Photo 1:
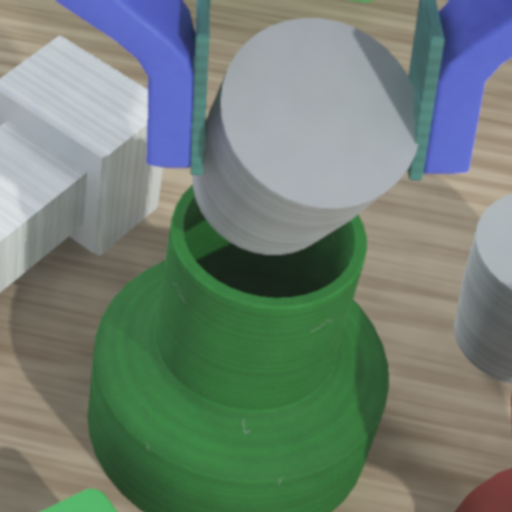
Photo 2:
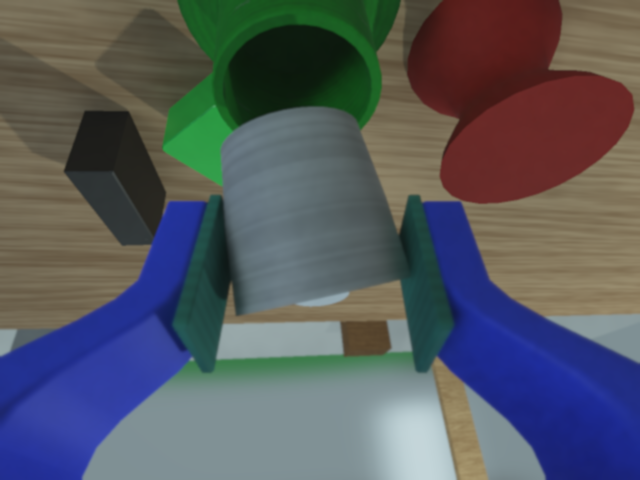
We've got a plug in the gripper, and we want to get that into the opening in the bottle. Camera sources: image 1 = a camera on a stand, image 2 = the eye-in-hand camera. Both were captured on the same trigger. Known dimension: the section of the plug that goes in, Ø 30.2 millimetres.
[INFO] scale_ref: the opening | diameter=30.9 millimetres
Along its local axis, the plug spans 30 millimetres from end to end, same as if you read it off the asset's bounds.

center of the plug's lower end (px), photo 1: (267, 182)
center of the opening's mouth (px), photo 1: (268, 231)
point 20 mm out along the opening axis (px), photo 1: (286, 153)
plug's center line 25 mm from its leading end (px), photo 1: (312, 123)
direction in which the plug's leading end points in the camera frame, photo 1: [-0.11, 0.26, 0.96]
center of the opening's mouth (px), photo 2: (298, 98)
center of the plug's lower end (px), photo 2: (290, 144)
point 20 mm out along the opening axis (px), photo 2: (303, 171)
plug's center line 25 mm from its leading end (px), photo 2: (318, 270)
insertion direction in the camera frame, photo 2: [-0.08, -0.86, 0.50]
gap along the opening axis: 13 mm
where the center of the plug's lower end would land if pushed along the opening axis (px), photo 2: (288, 99)
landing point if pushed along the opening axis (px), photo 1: (256, 231)
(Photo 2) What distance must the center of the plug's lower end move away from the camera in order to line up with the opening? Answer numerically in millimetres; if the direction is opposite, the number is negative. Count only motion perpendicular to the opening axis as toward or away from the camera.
0
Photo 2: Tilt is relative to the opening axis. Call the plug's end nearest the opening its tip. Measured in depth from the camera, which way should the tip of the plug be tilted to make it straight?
Away from the camera
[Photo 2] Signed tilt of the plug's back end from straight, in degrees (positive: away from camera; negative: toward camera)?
+21°
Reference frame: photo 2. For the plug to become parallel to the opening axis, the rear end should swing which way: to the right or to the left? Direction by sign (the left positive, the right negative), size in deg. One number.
+9
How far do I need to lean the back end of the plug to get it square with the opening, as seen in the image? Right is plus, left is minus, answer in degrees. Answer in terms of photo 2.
-9°
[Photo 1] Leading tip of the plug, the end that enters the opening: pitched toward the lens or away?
Away
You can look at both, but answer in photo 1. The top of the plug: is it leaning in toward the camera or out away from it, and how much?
In toward the camera, 20 degrees
